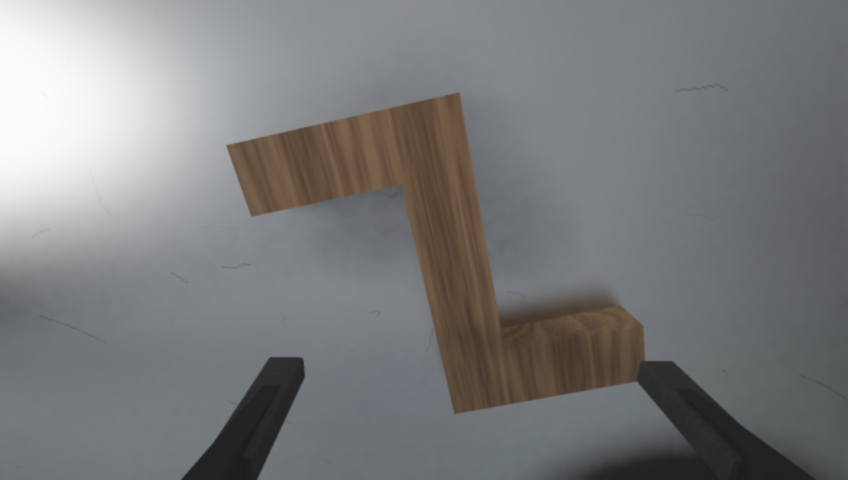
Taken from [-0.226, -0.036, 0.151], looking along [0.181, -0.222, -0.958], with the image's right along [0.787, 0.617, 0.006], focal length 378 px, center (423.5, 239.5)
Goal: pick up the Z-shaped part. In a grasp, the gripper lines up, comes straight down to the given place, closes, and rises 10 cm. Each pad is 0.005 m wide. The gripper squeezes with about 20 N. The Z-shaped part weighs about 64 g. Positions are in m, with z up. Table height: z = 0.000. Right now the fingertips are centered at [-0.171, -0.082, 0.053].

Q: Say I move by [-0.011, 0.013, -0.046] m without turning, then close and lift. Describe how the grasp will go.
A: It's held firmly, and lifts cleanly.

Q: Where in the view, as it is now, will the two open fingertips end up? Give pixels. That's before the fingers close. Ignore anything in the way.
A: [333, 261] and [580, 264]
